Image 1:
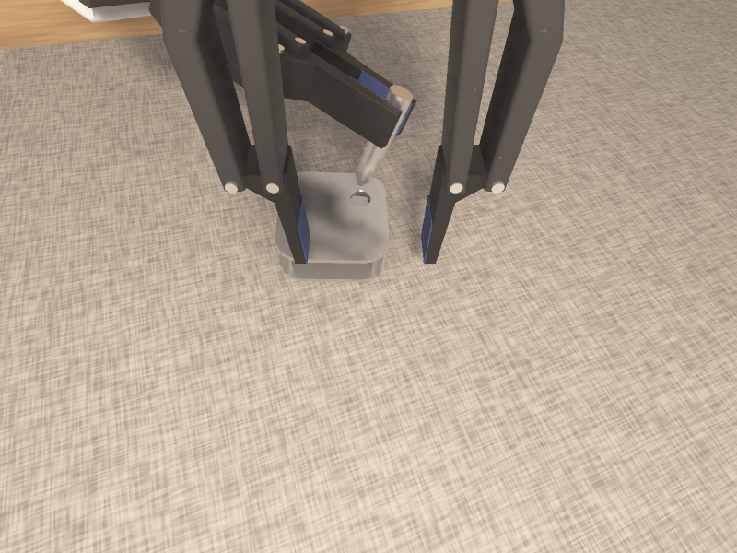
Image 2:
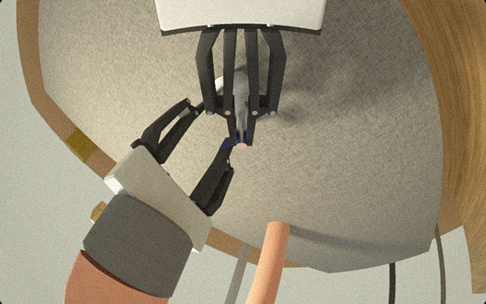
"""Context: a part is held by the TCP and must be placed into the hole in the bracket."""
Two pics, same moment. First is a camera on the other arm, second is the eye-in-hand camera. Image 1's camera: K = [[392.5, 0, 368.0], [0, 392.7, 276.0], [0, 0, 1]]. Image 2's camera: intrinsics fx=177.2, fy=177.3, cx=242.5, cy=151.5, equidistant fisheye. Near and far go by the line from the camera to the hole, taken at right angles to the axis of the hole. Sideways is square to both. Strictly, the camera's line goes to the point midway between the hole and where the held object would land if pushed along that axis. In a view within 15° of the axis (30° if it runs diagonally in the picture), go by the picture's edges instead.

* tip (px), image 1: (360, 184)
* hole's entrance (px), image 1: (360, 197)
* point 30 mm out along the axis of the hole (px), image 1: (364, 156)
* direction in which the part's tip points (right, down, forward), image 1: [-0.36, 0.59, 0.73]
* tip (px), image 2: (241, 111)
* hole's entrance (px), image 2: (248, 104)
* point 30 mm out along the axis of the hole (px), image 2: (242, 117)
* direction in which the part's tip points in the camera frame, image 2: [0.00, -0.83, 0.56]
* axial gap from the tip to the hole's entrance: 16 mm
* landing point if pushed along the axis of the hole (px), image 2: (244, 105)
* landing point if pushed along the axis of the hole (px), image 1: (358, 204)
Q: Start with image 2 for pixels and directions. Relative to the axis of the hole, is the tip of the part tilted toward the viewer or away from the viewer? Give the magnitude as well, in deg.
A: 5 deg toward
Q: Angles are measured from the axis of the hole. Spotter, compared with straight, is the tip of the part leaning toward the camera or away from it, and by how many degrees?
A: Toward the camera, 5°
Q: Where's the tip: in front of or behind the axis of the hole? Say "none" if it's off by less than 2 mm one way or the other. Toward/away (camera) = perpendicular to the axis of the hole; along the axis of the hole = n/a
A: behind
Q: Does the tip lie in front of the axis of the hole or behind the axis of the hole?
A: behind
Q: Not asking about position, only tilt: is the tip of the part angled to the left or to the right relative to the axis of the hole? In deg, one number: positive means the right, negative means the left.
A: -17
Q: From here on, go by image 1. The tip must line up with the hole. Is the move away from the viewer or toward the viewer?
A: away
